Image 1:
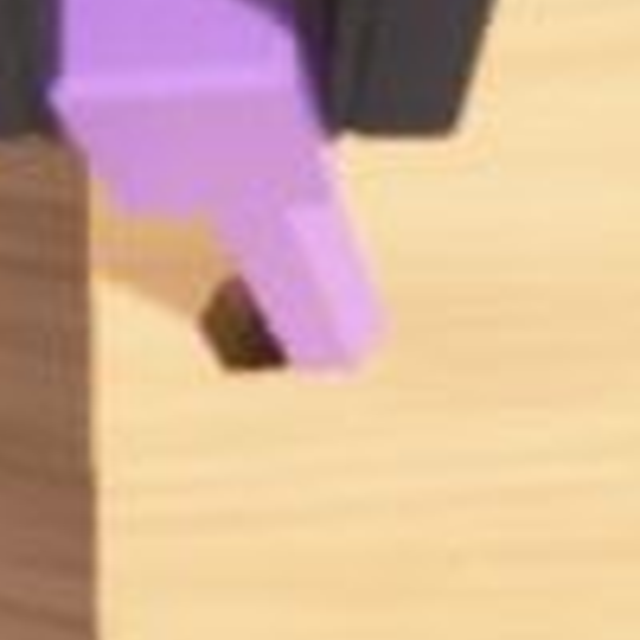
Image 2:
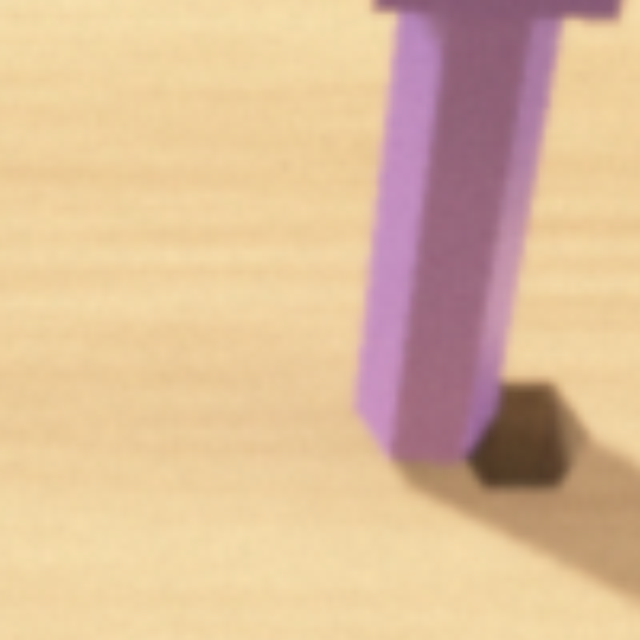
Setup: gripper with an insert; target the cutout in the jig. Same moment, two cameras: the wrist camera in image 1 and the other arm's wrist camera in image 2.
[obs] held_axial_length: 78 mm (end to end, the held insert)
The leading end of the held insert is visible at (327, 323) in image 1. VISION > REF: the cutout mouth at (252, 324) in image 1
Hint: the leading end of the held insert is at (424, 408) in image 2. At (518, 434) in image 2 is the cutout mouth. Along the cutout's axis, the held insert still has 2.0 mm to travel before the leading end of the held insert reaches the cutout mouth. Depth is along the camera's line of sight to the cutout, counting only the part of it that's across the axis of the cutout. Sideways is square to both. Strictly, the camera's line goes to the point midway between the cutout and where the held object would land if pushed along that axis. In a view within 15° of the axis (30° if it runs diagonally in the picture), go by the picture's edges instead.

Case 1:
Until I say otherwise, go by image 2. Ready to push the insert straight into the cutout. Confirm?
Not yet. Move the insert 6.7 mm to the right. Then push it straight in.

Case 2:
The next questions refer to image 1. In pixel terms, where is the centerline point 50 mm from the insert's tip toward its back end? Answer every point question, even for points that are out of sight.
(242, 133)

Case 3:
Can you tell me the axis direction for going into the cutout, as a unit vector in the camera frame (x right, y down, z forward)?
[0.15, 0.24, 0.96]

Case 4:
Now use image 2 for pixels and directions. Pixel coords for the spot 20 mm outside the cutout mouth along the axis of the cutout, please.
(542, 283)

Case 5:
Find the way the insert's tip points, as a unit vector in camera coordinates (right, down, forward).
[-0.08, 0.61, 0.79]

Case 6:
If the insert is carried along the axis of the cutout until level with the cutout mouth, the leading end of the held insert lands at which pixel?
(422, 422)

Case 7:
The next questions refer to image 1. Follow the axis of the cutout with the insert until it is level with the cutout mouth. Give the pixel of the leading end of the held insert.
(330, 329)
